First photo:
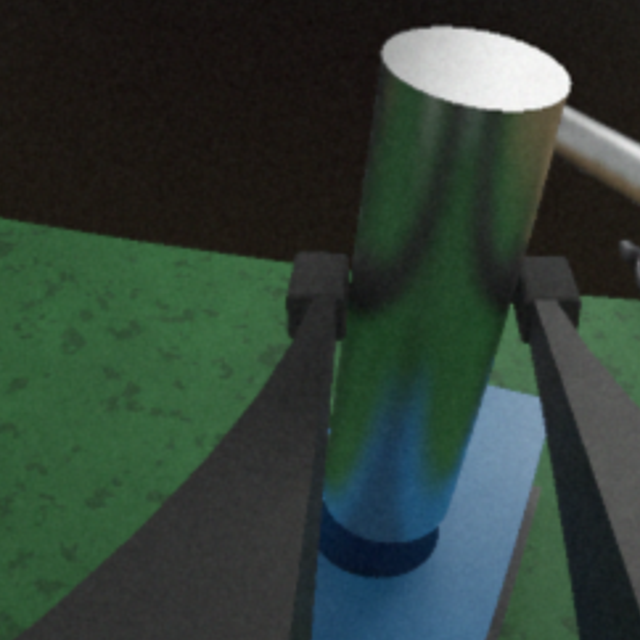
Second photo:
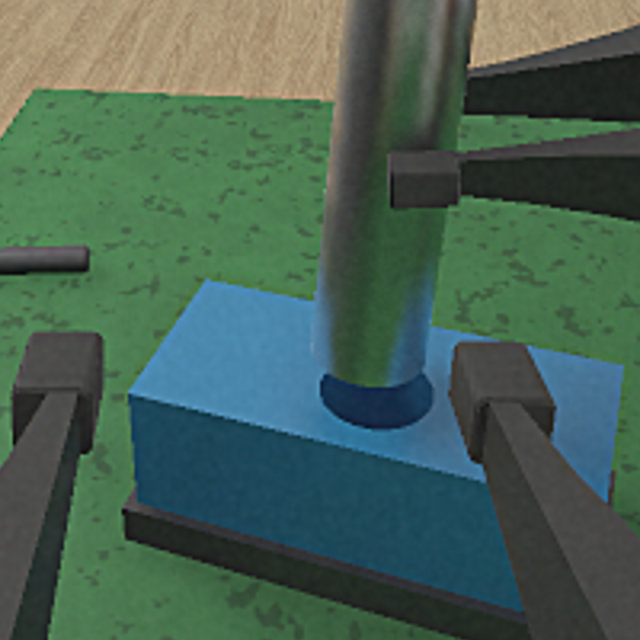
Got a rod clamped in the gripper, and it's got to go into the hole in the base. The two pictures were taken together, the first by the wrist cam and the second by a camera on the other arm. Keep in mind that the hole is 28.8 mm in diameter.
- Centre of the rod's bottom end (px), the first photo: [386, 490]
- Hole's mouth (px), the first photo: [375, 528]
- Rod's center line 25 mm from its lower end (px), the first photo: [403, 416]
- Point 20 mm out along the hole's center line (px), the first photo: [381, 470]
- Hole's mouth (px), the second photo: [376, 390]
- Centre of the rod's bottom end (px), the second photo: [367, 352]
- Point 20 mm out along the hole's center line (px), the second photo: [379, 327]
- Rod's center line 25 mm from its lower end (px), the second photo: [378, 265]
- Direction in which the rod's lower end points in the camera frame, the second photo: [-0.04, 0.90, 0.43]
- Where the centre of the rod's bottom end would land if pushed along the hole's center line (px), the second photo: [366, 386]
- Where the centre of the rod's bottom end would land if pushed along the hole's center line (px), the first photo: [382, 520]

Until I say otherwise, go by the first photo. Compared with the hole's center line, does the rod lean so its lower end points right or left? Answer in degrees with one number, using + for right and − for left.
-4

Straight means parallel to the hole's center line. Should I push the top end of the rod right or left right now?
Left

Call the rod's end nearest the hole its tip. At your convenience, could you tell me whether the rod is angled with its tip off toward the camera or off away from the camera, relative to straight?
Away

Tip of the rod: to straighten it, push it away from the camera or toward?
Toward
